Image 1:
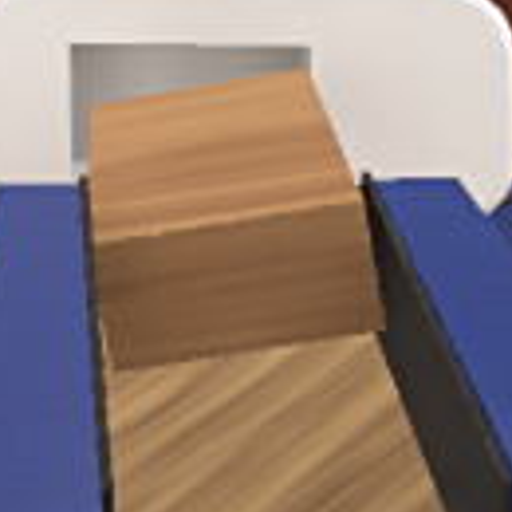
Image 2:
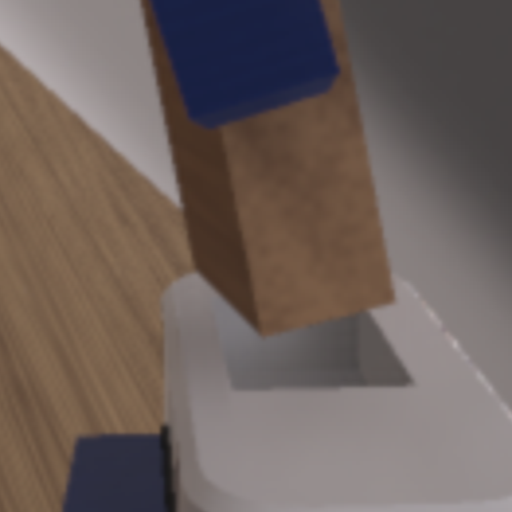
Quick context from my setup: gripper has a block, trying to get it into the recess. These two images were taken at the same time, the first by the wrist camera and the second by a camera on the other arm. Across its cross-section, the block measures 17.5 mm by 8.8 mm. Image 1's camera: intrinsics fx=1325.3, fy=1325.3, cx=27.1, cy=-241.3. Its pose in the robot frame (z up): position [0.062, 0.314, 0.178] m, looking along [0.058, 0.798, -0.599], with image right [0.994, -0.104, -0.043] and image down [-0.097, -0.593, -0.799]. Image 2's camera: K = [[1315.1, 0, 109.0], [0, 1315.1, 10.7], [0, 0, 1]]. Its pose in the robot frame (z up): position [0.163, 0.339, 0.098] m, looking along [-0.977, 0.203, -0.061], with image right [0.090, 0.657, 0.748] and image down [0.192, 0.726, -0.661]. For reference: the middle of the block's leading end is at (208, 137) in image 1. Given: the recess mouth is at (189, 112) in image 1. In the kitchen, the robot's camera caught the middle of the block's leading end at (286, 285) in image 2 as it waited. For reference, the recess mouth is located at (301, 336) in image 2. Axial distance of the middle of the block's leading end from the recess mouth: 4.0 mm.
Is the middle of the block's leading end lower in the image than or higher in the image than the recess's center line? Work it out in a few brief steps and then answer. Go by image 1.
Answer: Leading end at (208, 137), recess at (189, 112)
Gap along the axis ≈ 4.0 mm
Pushed straight in, it lands at (205, 126)
Its miss has a component of 13.5 px down in the image
Scale that way ≈ 12.15 px/mm
Offset = 13.5 / 12.15 = 1.1 mm
Answer: Lower
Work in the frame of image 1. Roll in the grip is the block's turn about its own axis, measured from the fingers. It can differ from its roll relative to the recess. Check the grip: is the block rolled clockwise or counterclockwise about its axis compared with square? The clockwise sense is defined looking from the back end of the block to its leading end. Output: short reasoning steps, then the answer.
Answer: Across its leading end, its midline runs from (102, 156) to (317, 119)
Square in the fingers, that would run from (100, 136) to (318, 139)
So it's rolled about 11° counterclockwise
Answer: Counterclockwise
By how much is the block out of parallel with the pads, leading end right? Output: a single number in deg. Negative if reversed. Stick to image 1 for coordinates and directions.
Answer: 3
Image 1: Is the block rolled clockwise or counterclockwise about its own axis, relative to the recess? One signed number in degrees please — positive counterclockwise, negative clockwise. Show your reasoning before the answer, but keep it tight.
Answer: Across its leading end, its midline runs from (102, 156) to (317, 119)
Matched to the recess, that would run from (100, 137) to (318, 138)
So it's rolled about 11° counterclockwise
Answer: 11
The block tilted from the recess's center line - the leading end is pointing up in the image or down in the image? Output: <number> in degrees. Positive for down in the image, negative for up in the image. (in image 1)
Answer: -10
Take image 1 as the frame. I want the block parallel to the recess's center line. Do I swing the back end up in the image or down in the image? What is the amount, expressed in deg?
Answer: Up, 10 degrees
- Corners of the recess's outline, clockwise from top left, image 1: (69, 43), (310, 44), (312, 183), (70, 180)
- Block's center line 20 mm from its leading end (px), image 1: (231, 261)
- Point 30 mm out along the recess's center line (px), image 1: (216, 220)
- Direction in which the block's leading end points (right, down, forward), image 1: [0.06, -0.12, 0.99]
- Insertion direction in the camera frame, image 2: [0.03, 1.00, 0.07]
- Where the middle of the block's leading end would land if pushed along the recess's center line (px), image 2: (287, 342)
